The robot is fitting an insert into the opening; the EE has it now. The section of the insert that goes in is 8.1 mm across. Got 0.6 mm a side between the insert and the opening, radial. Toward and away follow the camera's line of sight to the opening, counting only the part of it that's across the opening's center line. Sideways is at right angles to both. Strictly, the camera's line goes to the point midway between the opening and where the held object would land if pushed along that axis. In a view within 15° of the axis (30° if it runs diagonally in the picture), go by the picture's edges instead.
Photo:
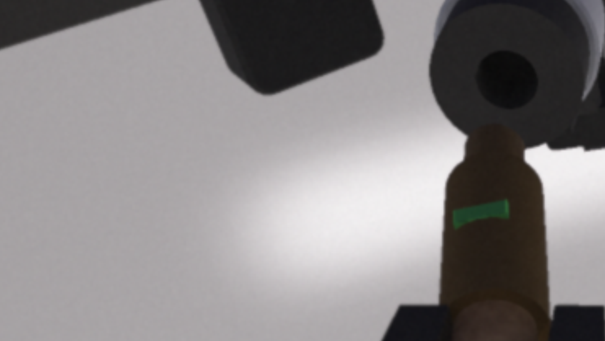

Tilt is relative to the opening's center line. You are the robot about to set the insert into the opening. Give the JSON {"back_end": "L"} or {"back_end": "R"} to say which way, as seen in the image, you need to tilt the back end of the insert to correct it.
{"back_end": "L"}
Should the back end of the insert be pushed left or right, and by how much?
Left, 10°
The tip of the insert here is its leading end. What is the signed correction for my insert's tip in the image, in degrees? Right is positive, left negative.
10°
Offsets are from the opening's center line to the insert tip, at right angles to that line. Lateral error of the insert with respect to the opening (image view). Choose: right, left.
Right
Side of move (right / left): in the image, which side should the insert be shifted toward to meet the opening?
Left
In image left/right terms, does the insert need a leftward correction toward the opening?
Yes
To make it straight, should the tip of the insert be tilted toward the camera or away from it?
The tip should be tilted 5° away from the camera.
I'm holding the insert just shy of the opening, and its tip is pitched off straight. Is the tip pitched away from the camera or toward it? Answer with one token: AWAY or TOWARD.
TOWARD
